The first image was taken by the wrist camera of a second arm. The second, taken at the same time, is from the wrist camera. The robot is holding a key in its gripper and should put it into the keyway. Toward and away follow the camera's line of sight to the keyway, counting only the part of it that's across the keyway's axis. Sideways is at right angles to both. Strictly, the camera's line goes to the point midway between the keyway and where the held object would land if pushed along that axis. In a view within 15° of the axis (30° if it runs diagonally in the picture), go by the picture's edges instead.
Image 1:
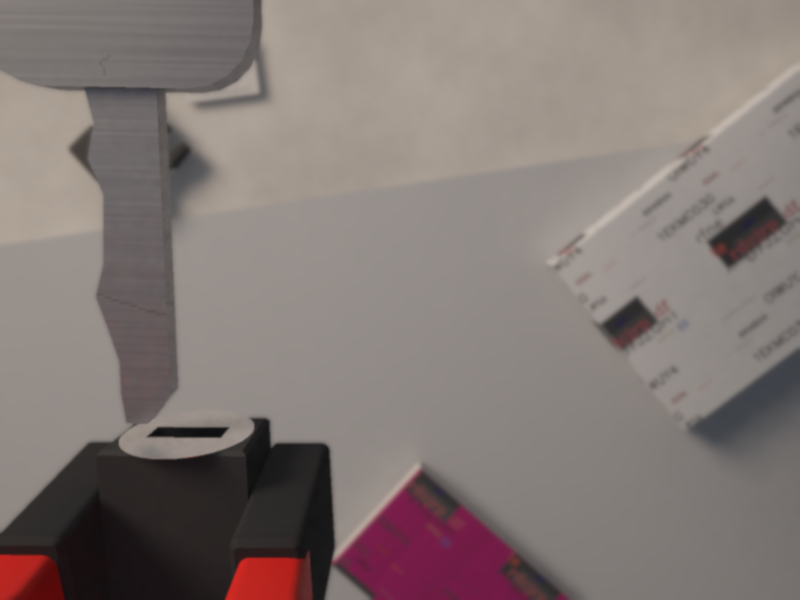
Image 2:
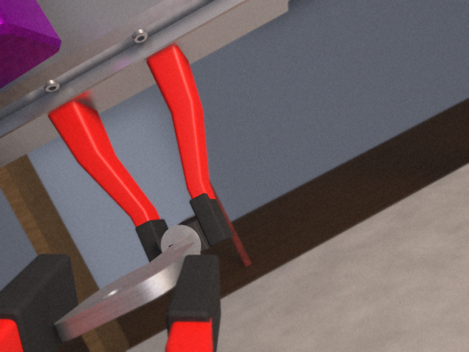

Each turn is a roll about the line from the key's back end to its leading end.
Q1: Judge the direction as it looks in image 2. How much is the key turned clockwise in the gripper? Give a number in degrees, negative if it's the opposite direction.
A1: -27

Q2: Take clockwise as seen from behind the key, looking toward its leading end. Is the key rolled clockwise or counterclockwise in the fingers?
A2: Counterclockwise

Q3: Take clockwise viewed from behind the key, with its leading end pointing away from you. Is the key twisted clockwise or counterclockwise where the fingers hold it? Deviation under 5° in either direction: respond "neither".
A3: Counterclockwise

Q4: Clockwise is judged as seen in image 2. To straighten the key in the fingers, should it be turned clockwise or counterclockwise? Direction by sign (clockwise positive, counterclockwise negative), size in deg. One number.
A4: 27
